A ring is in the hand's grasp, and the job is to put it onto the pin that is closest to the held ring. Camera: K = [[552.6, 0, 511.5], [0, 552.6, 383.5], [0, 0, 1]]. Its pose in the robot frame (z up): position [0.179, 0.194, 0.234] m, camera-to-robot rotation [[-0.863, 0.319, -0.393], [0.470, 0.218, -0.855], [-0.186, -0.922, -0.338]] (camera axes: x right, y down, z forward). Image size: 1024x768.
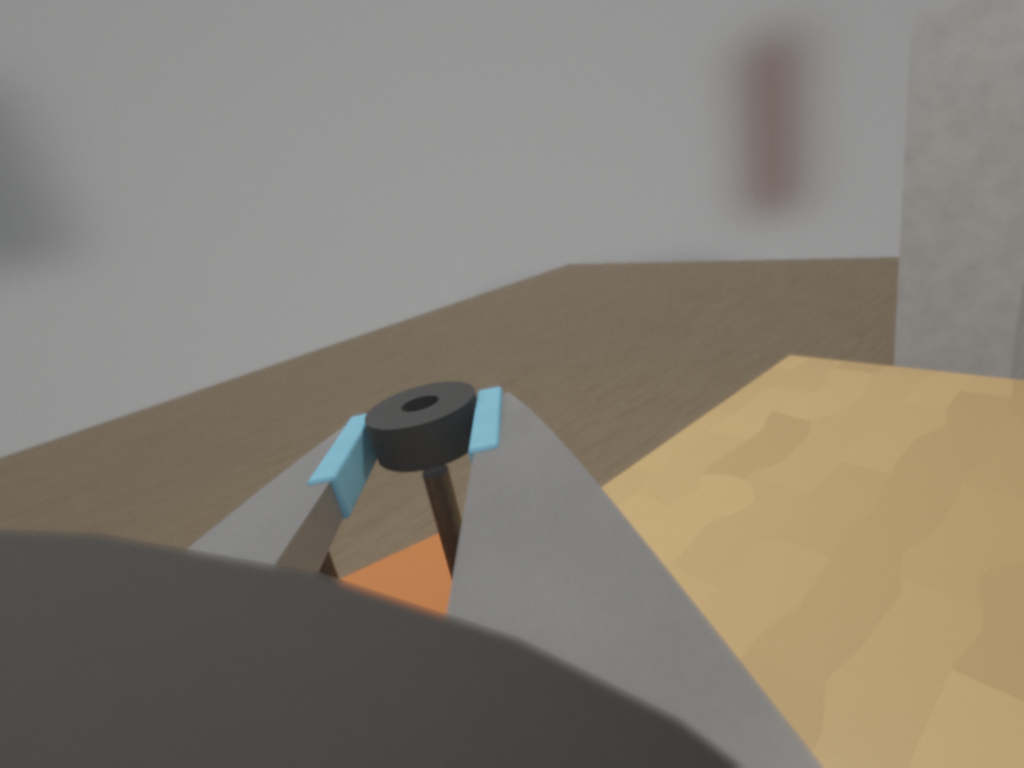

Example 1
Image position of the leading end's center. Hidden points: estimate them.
(432, 444)

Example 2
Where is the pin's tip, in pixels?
(435, 471)

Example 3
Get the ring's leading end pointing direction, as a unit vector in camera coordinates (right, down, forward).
[0.21, 0.92, 0.34]

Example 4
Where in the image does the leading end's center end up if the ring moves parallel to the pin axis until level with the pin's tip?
(439, 471)

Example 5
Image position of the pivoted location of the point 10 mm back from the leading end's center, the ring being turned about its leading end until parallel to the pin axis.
(421, 404)

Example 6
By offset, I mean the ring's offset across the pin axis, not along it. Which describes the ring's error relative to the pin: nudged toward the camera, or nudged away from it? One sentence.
It's nudged toward the camera.

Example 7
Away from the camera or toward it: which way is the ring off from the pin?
toward

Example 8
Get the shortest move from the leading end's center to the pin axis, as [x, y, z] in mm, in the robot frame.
[0.6, -1.1, 0.0]

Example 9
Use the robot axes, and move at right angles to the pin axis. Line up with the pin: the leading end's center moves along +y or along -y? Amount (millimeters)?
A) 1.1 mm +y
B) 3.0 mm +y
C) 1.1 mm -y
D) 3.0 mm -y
C

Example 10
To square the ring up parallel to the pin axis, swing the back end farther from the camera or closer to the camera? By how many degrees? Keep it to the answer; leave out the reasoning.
closer, 0.4°

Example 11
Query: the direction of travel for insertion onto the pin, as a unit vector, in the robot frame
[0.00, 0.00, -1.00]

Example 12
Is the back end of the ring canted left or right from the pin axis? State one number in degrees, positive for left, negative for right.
1.5
